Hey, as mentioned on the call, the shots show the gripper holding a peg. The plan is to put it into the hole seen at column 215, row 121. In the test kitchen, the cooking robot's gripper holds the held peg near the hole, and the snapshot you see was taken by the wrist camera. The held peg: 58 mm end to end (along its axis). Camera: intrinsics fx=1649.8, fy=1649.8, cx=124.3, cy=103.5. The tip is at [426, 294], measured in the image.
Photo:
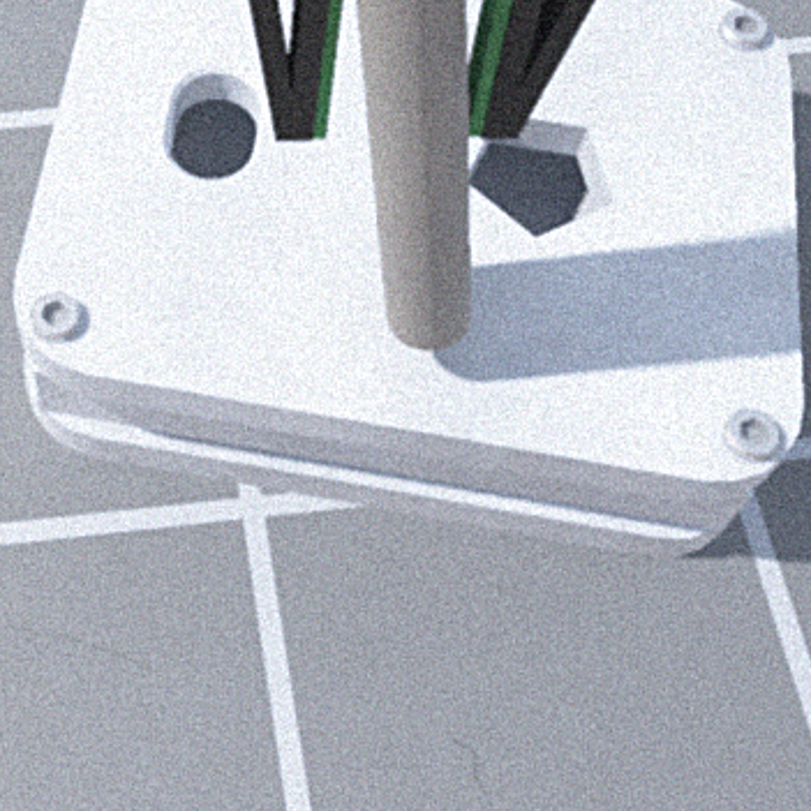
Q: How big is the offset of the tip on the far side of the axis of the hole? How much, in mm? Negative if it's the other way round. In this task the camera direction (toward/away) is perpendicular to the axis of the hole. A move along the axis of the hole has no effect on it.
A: -21.3
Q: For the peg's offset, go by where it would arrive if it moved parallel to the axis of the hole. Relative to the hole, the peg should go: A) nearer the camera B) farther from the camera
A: B
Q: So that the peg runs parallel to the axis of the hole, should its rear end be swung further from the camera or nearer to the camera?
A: Nearer
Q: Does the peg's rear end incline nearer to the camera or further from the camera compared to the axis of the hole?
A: Further
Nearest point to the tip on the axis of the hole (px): [217, 89]
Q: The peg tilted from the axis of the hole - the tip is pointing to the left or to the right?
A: Right
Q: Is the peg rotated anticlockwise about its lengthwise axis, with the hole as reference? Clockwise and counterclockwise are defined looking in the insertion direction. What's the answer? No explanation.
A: Yes
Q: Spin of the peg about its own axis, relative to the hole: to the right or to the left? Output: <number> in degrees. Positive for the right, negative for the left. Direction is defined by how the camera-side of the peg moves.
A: 11
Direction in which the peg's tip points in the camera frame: [0.17, 0.62, 0.76]
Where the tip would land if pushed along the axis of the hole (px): [417, 323]
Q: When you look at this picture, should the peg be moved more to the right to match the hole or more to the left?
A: left
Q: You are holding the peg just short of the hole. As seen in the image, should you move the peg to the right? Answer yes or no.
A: No
